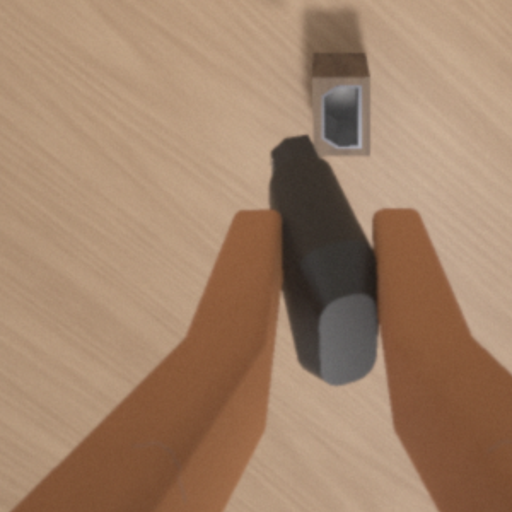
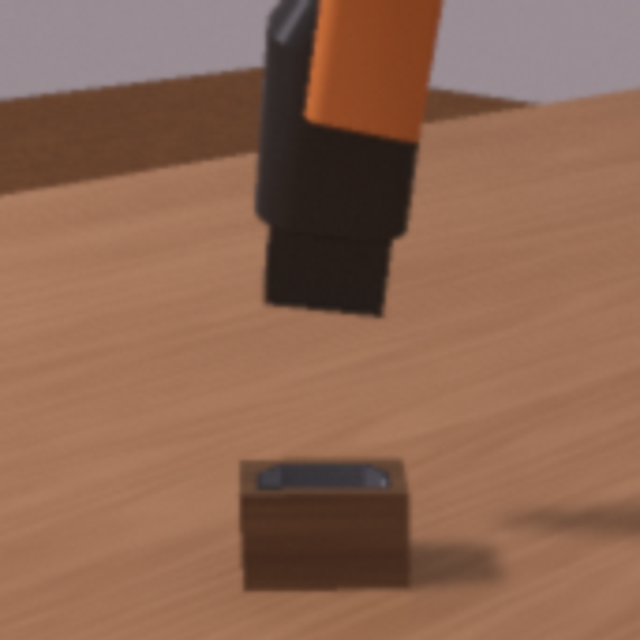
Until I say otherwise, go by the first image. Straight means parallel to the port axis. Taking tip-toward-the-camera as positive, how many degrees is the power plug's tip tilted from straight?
-7 degrees
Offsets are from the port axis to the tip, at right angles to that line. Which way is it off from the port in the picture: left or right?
Left
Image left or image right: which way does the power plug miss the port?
Image left
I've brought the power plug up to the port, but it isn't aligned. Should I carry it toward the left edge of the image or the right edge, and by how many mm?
The right edge, 13.4 mm
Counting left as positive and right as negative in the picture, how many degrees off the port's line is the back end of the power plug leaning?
-15°
